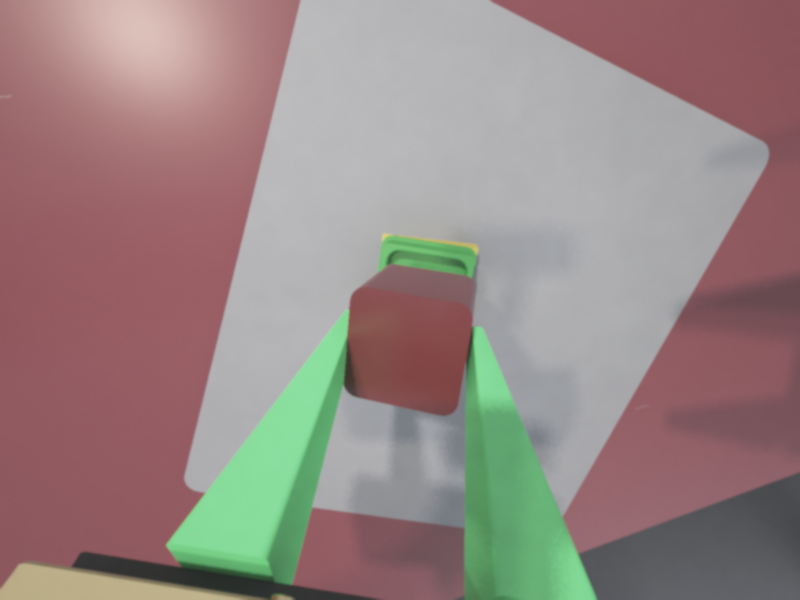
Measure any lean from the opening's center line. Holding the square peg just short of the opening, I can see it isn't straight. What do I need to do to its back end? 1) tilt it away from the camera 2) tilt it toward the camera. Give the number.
1
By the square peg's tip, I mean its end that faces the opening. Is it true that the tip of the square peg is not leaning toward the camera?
Yes
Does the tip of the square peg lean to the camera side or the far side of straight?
It leans to the far side, by 2°.
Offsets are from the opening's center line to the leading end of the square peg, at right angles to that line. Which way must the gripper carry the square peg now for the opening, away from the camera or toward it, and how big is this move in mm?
Away from the camera, 5 mm.
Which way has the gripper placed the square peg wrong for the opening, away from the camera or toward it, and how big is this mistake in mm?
Toward the camera, 5 mm.
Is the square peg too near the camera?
Yes
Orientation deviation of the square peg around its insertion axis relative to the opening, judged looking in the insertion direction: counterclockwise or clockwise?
counterclockwise
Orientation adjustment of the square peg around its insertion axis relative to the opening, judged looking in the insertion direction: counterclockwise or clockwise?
clockwise
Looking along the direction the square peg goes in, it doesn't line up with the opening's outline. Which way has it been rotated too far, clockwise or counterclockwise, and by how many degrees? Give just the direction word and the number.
counterclockwise 2
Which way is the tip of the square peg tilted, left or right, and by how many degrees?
Right, 8 degrees
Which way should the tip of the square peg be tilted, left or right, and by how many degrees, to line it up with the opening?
Left, 8 degrees
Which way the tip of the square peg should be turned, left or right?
It should be turned to the left.
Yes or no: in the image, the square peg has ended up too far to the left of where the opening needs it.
No
